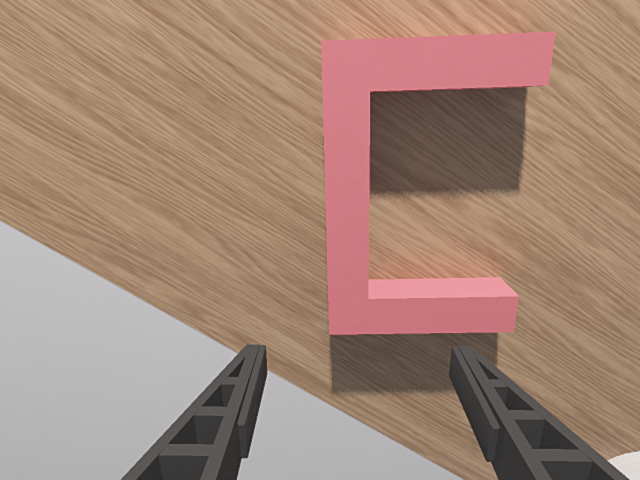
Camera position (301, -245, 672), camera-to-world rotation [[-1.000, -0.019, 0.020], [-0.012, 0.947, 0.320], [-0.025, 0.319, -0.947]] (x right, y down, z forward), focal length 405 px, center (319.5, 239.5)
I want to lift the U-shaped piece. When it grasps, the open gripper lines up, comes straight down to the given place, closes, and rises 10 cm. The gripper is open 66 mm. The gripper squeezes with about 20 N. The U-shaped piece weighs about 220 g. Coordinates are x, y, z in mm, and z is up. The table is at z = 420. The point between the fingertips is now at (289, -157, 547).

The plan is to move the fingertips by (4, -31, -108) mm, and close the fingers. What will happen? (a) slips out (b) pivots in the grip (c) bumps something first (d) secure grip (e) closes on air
d
